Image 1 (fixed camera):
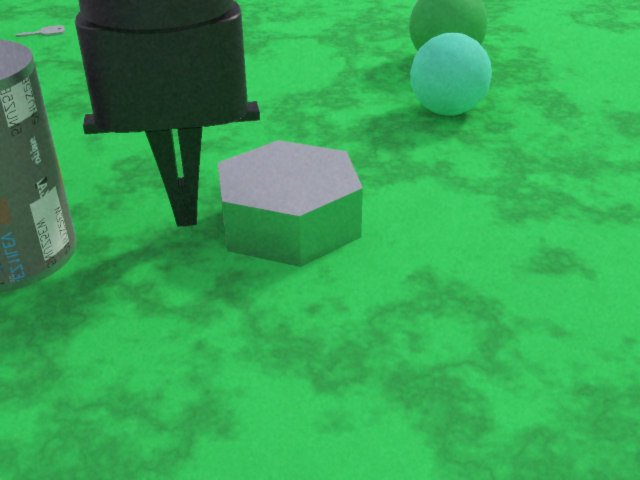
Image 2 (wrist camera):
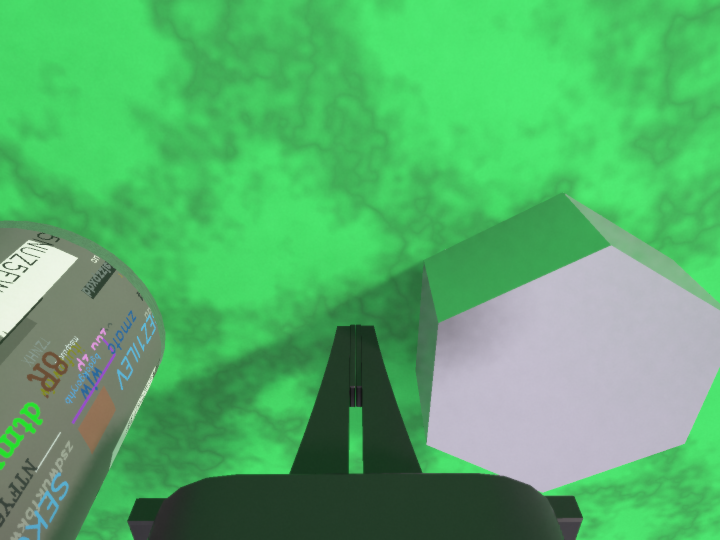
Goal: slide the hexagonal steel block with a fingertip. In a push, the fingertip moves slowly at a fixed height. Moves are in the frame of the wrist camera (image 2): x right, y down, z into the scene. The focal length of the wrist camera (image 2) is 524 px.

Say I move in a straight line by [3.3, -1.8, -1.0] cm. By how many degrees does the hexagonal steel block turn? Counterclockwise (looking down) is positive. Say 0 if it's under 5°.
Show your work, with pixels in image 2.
The push goes from [355, 333] to [465, 276].
In image 2, it goes mostly right.
The center of mass is at [552, 350]. Projected to the push's height, it's at [543, 332].
The push's line passes above the center of mass.
Pushing right, above the center of mass, turns it clockwise.
Answer: -20
